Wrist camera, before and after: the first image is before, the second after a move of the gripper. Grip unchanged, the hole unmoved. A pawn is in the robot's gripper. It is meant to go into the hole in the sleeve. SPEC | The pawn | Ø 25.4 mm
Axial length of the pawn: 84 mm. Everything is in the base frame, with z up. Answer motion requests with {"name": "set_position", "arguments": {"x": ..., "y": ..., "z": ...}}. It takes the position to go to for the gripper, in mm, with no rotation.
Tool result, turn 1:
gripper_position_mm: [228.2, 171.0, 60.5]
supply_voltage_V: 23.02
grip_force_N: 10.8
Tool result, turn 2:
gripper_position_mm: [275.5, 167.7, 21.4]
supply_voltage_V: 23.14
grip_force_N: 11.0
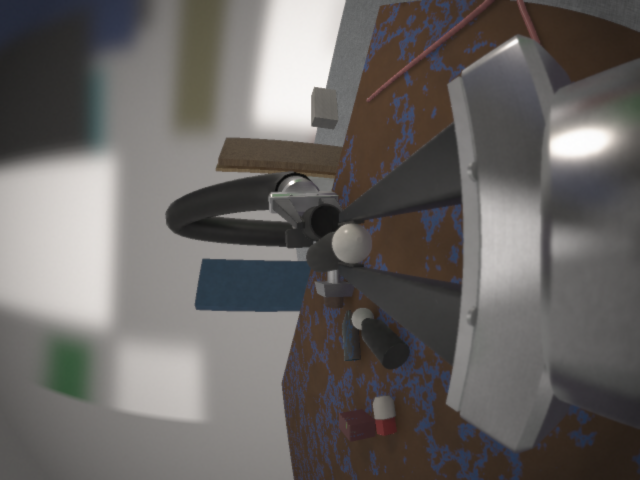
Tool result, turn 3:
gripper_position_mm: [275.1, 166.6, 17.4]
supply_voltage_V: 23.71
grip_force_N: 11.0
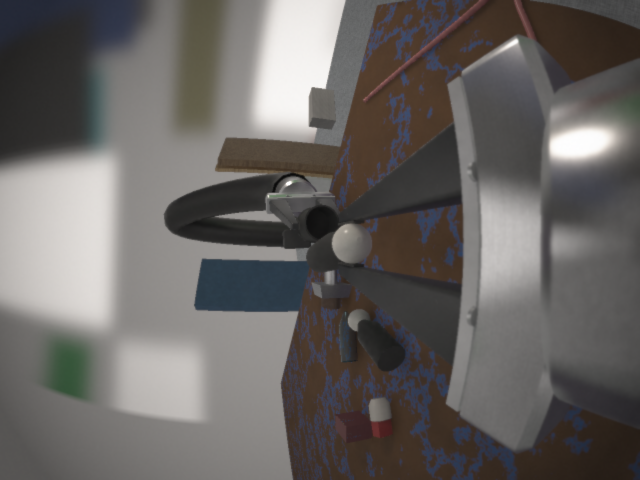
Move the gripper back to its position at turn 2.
{"name": "set_position", "arguments": {"x": 275.5, "y": 167.7, "z": 21.4}}
